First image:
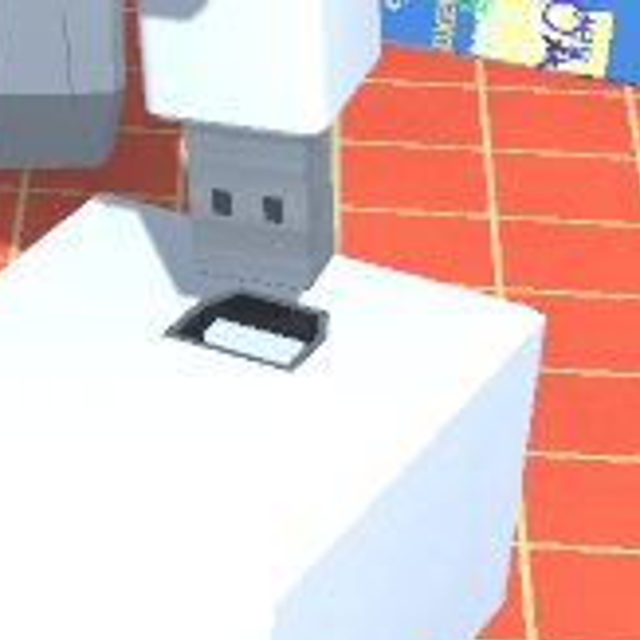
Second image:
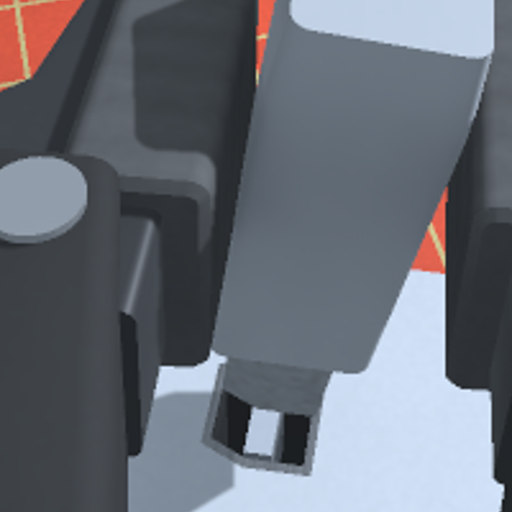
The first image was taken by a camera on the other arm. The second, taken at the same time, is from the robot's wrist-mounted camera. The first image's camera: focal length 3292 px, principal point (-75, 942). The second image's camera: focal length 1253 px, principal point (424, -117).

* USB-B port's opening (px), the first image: (255, 326)
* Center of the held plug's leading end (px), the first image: (273, 254)
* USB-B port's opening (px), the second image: (265, 409)
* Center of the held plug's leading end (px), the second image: (273, 360)
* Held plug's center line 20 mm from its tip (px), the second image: (314, 229)
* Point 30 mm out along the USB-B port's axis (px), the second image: (270, 172)
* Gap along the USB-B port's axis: 6 mm
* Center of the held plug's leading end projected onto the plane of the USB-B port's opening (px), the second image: (272, 398)
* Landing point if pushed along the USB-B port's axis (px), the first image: (266, 333)

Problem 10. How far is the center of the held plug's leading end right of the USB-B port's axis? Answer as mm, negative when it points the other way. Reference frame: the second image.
+1

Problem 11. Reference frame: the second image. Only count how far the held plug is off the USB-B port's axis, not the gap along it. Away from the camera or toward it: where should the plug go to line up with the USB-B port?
Toward it

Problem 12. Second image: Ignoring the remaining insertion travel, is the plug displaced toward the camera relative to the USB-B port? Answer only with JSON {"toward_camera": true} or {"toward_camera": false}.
{"toward_camera": false}

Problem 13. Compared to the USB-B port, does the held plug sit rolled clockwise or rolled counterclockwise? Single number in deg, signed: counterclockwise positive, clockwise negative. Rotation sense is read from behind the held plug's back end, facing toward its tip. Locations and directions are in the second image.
+4

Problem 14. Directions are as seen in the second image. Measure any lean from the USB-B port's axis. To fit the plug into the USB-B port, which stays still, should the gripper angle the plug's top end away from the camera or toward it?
Angle the top end 6 degrees away from the camera.

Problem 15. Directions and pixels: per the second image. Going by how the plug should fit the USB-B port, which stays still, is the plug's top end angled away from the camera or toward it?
The top end is angled 6 degrees toward the camera.

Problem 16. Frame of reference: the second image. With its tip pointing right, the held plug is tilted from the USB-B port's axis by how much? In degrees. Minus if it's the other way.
-7

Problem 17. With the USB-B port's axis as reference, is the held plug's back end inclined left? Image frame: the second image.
No
